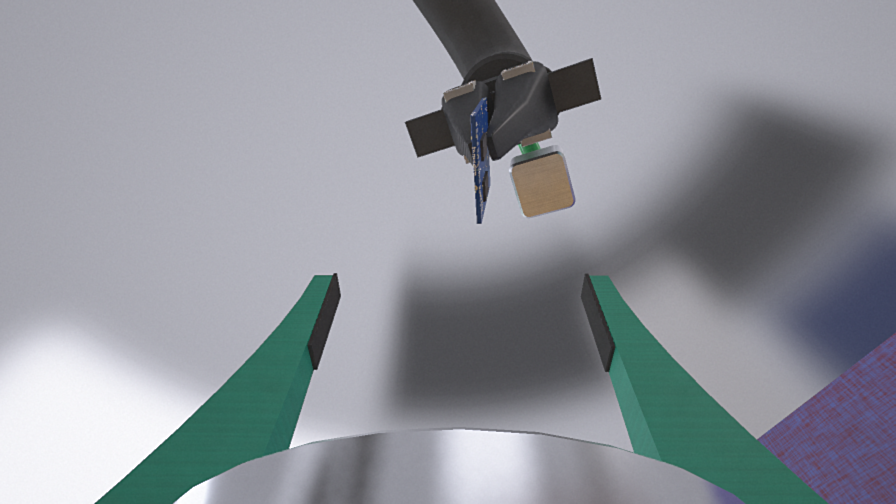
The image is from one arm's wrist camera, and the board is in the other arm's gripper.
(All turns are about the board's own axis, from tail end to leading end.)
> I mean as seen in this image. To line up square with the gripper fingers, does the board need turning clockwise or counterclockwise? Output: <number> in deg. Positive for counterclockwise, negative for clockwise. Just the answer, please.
14

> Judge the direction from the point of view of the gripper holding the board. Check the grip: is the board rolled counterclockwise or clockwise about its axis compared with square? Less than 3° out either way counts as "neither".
counterclockwise

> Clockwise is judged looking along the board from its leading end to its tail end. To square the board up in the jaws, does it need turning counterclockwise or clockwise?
counterclockwise
